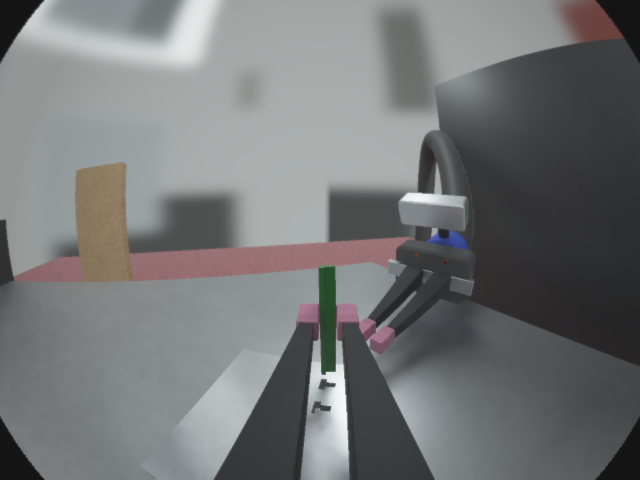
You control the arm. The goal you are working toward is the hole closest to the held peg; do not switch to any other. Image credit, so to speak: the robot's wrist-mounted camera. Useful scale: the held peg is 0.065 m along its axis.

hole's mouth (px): [327, 384]
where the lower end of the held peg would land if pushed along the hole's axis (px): [328, 378]
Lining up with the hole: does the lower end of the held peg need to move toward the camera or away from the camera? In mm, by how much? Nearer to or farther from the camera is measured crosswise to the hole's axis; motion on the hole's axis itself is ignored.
toward, 5.3 mm
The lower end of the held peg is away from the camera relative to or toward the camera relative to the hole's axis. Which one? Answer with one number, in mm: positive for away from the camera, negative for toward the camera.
5.3
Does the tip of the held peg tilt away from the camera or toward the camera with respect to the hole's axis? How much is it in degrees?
toward, 5°
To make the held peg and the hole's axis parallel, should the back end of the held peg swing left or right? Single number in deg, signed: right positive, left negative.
2
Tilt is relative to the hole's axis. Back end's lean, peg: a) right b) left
b
